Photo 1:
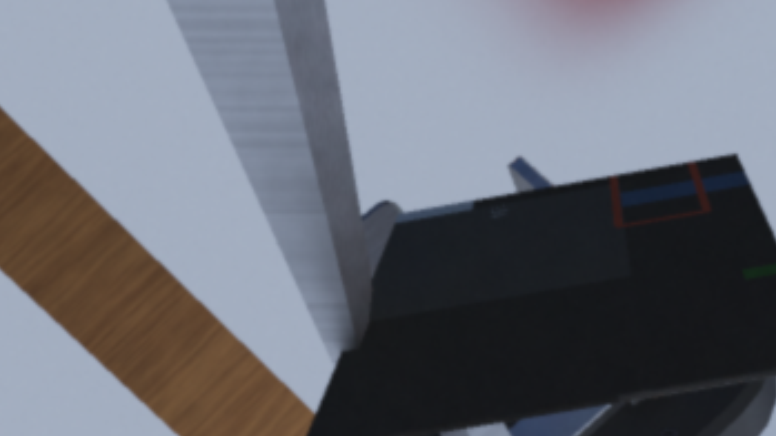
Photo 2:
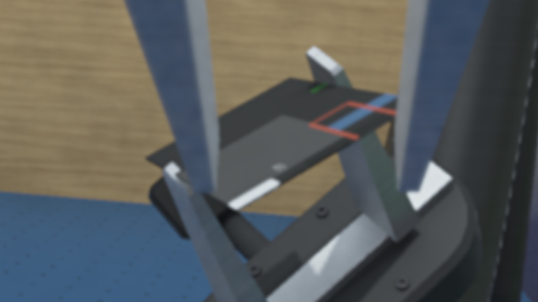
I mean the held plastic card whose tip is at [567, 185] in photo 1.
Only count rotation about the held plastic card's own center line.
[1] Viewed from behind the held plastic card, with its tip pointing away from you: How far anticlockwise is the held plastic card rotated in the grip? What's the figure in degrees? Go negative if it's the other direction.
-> 10

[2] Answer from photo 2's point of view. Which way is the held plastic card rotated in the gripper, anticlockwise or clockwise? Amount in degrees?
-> Clockwise, 10 deg

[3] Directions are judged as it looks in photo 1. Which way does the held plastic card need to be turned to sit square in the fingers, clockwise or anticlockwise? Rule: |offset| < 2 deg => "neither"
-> Clockwise
